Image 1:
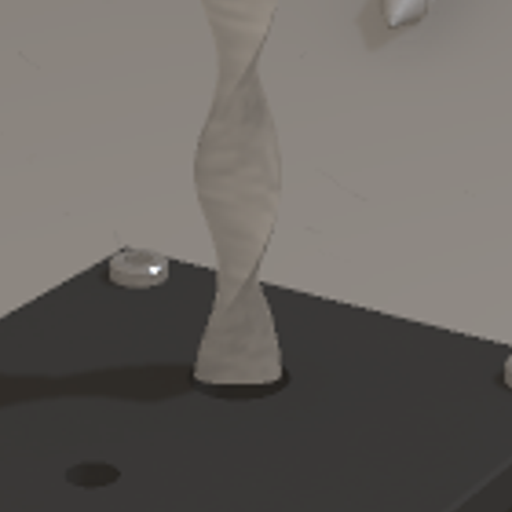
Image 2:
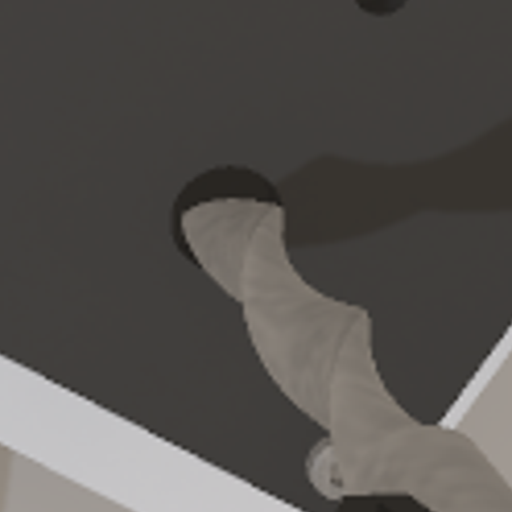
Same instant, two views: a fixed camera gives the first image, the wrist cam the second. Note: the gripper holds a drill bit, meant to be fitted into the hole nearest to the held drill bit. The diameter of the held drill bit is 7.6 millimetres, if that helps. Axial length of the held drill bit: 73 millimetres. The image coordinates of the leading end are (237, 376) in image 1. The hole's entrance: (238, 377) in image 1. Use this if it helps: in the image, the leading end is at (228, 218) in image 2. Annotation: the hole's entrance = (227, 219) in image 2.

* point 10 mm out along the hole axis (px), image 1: (238, 272)
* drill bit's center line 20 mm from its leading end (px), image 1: (237, 163)
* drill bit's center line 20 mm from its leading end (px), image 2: (305, 326)
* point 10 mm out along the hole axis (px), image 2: (262, 268)
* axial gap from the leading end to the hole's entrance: 0.1 mm
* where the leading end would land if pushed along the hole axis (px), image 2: (227, 218)
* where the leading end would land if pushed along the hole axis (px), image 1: (237, 378)
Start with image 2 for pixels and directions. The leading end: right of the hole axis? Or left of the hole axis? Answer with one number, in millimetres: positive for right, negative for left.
0.1
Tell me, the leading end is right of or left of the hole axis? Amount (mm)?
0.1 mm right
